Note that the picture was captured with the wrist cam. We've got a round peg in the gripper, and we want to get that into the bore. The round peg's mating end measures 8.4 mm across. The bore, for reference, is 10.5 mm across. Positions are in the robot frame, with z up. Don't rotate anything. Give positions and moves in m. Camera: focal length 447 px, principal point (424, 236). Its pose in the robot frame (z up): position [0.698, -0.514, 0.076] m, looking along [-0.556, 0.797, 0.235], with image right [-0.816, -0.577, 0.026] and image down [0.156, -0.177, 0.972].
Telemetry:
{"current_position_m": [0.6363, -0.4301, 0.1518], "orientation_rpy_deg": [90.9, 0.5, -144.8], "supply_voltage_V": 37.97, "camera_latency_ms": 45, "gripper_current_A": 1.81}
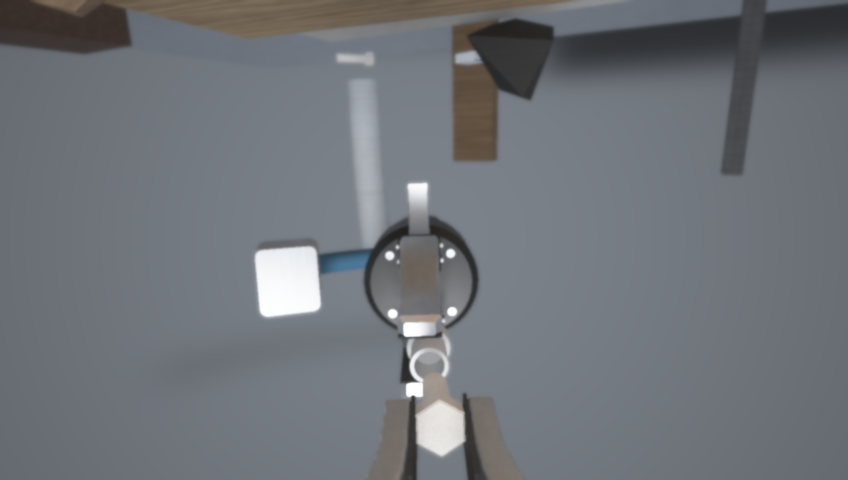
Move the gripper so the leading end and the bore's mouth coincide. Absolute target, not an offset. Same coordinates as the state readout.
[0.6339, -0.4240, 0.1484]
